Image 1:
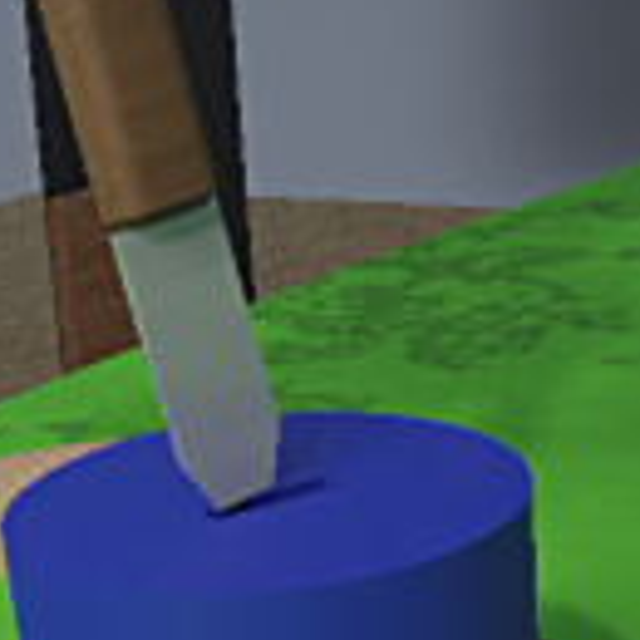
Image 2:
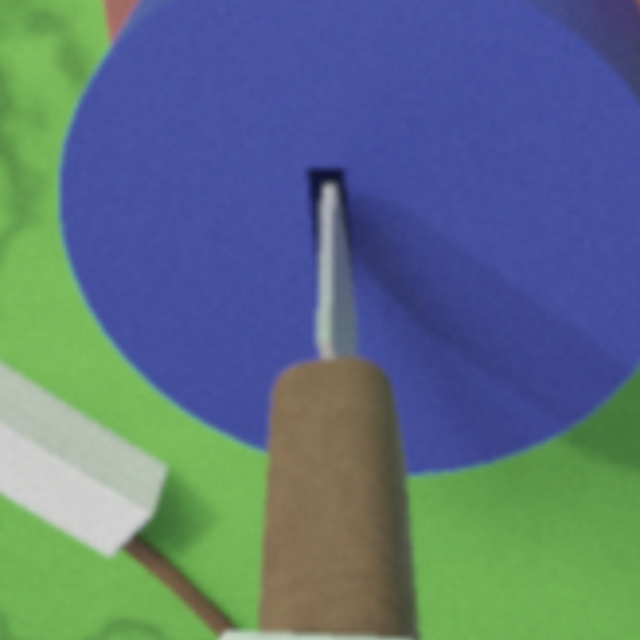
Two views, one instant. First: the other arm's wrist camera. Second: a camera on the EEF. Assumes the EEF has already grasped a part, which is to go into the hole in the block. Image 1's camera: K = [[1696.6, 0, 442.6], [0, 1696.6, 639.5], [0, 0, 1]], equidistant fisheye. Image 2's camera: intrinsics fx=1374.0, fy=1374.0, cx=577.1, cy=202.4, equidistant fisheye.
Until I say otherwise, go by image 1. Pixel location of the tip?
[246, 496]
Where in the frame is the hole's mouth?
[271, 498]
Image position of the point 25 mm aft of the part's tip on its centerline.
[194, 323]
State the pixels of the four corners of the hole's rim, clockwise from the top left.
[200, 512], [322, 477], [340, 484], [217, 520]
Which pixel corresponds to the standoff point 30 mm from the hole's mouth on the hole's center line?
[252, 283]
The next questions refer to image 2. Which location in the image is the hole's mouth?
[332, 240]
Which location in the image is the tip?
[340, 221]
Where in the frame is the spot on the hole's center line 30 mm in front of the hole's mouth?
[291, 414]
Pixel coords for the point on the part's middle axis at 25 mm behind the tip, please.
[339, 334]
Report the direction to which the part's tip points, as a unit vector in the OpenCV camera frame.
[-0.15, -0.43, 0.89]
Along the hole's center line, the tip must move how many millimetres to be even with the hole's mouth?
0.7 mm
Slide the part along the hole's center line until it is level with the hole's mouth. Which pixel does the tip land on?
[341, 217]
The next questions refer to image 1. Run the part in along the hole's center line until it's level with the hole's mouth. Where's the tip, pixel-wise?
[246, 501]
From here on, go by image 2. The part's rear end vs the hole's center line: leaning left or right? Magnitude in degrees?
6° right
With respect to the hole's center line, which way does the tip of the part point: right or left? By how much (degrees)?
6° left
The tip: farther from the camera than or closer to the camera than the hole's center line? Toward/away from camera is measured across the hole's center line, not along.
Closer
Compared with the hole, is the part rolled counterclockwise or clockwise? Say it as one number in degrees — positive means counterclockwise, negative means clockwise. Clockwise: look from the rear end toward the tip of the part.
5
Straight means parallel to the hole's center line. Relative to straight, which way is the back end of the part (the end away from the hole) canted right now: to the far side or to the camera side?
Camera side
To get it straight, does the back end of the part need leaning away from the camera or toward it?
Away from the camera
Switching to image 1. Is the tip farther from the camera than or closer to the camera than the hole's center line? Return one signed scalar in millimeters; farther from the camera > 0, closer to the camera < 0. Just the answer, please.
-0.4
